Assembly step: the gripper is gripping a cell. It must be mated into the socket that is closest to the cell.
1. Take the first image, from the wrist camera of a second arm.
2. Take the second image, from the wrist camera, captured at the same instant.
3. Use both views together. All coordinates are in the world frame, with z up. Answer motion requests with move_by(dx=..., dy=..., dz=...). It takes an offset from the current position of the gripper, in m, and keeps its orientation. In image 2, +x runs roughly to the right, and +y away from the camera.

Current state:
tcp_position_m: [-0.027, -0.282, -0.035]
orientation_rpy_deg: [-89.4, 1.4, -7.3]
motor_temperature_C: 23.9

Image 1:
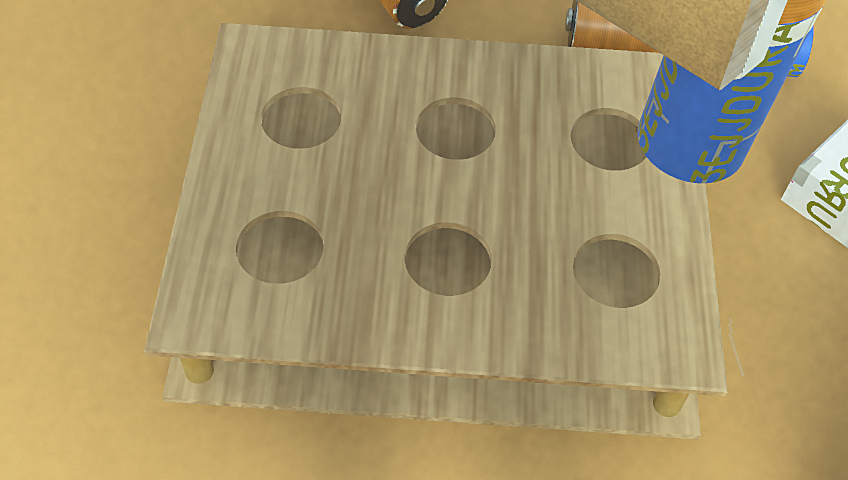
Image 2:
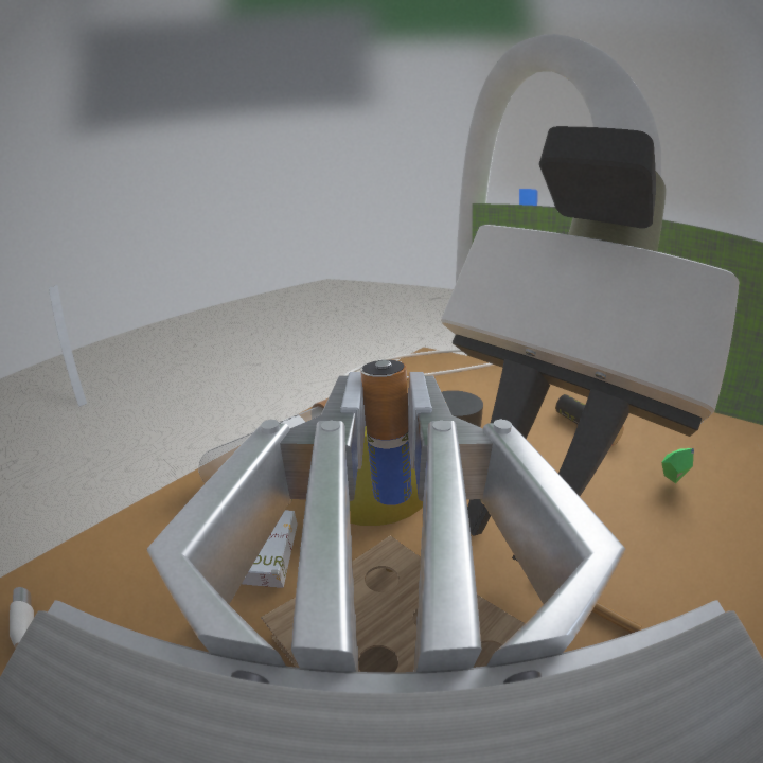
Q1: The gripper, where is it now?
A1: [-0.027, -0.282, -0.035]
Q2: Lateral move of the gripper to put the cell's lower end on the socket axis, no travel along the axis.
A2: move_by(dx=-0.006, dy=-0.006, dz=0.000)
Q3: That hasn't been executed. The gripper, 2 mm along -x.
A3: move_by(dx=-0.002, dy=0.000, dz=0.000)
